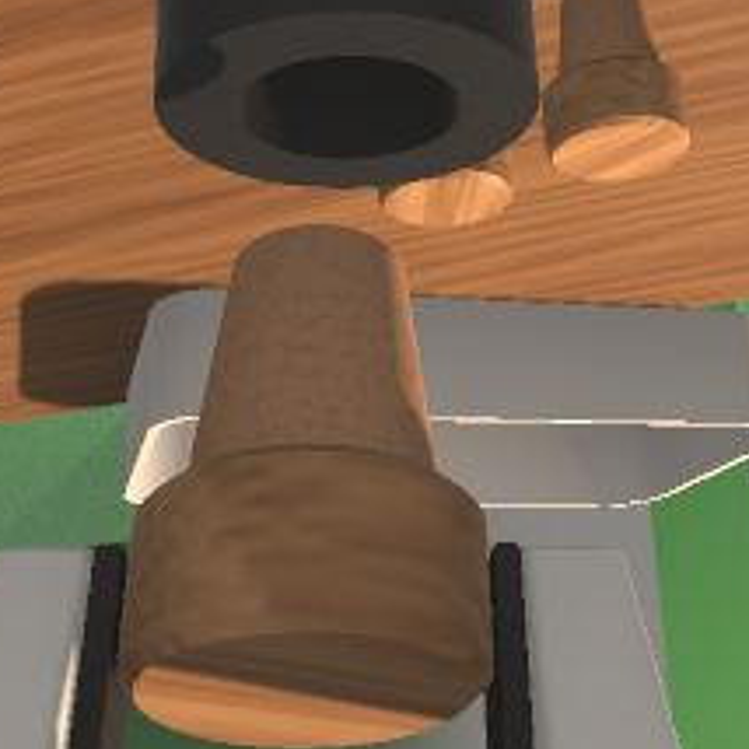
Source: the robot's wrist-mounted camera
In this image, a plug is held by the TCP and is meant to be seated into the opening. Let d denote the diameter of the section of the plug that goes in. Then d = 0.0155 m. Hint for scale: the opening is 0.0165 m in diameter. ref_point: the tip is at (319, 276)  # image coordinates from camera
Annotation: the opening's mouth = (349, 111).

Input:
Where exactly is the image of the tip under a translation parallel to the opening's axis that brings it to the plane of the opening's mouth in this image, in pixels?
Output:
(316, 118)
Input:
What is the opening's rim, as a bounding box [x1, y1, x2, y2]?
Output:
[235, 56, 461, 158]
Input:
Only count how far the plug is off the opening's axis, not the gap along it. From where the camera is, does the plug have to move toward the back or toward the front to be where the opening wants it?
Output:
front
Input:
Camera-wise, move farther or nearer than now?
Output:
Nearer
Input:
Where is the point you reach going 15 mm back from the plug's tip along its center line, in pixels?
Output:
(313, 467)
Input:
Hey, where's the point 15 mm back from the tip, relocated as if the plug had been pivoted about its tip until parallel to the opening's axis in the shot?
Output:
(323, 487)
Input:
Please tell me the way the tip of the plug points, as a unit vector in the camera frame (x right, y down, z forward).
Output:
[-0.05, -0.80, 0.60]
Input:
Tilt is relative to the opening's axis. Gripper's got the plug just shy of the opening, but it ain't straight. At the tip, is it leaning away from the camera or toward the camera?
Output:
Away
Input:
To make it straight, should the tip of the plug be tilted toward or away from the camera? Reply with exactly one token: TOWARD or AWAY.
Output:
TOWARD
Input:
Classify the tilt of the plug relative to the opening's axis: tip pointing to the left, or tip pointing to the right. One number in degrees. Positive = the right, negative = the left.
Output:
2
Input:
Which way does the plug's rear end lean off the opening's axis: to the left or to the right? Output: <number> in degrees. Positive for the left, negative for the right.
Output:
2
